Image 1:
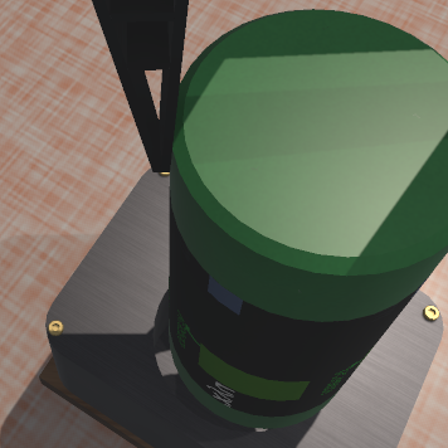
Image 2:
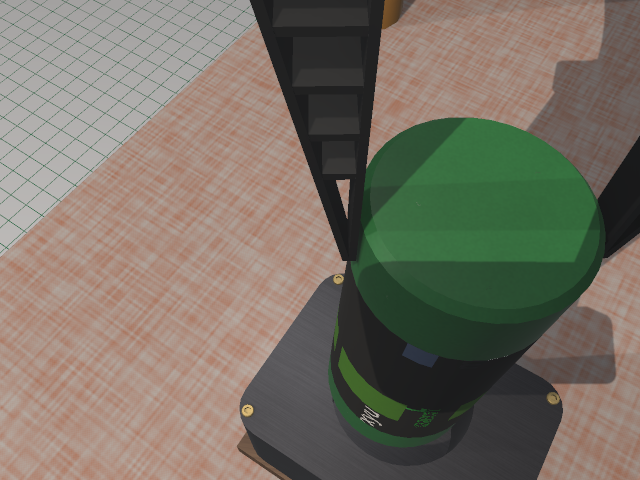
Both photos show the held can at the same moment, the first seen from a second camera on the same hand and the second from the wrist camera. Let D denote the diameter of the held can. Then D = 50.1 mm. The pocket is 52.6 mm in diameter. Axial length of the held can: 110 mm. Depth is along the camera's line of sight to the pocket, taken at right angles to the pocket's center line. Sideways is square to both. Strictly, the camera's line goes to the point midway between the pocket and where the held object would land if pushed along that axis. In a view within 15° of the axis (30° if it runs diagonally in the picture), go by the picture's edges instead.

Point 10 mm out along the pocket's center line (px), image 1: (247, 327)
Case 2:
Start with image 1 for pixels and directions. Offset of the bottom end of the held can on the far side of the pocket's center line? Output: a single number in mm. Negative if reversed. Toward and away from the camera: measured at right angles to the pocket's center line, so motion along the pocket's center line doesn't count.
-0.8
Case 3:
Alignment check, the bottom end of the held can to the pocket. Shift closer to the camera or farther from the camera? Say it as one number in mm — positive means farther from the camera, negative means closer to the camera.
0.8
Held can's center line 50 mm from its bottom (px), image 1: (281, 268)
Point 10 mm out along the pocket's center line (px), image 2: (406, 382)
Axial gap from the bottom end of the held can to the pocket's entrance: 9.4 mm
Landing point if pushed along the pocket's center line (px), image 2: (394, 384)
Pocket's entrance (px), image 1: (242, 338)
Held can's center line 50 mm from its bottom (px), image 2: (425, 321)
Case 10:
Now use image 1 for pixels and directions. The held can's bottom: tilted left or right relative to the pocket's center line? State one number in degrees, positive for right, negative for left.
2.6
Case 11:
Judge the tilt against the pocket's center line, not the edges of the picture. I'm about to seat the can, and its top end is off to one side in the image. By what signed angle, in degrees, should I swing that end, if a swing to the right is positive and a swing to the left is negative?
2.6°
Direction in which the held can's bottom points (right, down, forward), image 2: [-0.05, 0.51, 0.86]
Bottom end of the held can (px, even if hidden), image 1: (257, 336)
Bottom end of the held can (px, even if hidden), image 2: (397, 376)
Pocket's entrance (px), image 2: (402, 391)
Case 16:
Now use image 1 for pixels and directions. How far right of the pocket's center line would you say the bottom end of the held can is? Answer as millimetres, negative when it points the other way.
3.8
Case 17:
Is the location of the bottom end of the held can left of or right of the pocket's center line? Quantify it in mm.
Right, 3.8 mm
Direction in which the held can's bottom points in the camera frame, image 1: [0.05, 0.53, 0.85]
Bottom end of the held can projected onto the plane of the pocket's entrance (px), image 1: (252, 346)
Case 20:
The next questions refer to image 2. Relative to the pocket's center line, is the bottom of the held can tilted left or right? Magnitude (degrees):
Left, 2.7°
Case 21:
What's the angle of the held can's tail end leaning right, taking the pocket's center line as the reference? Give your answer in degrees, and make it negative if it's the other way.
2.7
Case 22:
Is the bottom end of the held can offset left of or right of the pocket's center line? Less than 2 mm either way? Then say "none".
Left
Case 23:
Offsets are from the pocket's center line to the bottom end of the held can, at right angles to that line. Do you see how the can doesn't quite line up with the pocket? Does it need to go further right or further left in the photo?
It needs to go further right.
